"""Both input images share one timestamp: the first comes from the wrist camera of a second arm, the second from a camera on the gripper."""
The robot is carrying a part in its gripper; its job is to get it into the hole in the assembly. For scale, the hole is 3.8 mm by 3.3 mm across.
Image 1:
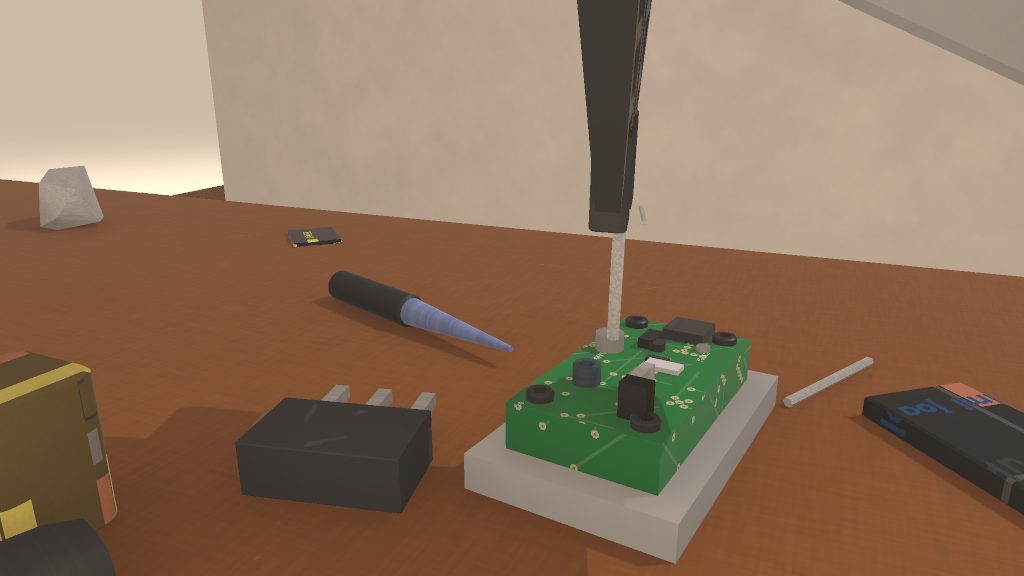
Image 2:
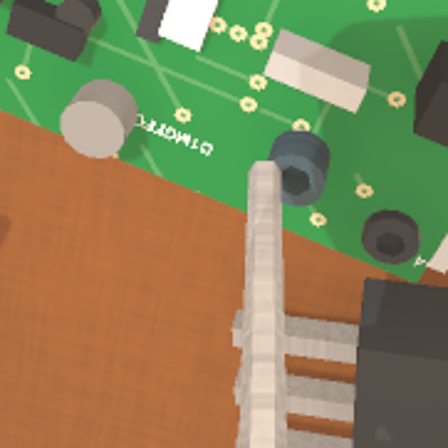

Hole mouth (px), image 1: [587, 363]
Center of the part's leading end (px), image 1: [612, 338]
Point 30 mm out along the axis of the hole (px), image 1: [590, 235]
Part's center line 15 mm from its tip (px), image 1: [616, 279]
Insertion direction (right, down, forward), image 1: [0.00, 0.95, 0.30]
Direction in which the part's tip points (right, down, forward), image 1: [0.01, 0.88, 0.47]
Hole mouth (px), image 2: [293, 181]
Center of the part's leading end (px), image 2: [264, 170]
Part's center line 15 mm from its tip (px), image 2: [263, 285]
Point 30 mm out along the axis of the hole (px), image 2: [226, 443]
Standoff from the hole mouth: 5.9 mm
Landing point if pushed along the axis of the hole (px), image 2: [275, 135]
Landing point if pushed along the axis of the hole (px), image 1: [611, 362]
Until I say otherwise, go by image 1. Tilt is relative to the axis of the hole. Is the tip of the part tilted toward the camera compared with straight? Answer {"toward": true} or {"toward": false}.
{"toward": false}
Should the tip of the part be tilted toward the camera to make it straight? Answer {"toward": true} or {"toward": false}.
{"toward": true}
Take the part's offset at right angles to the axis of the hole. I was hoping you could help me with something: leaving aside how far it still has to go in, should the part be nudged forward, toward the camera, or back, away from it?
forward
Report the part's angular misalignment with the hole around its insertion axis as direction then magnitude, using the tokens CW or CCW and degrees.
CCW 20
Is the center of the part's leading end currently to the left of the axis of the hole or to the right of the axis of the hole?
Right
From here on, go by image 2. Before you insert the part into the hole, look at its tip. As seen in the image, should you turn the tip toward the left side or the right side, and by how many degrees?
The right side, 10 degrees
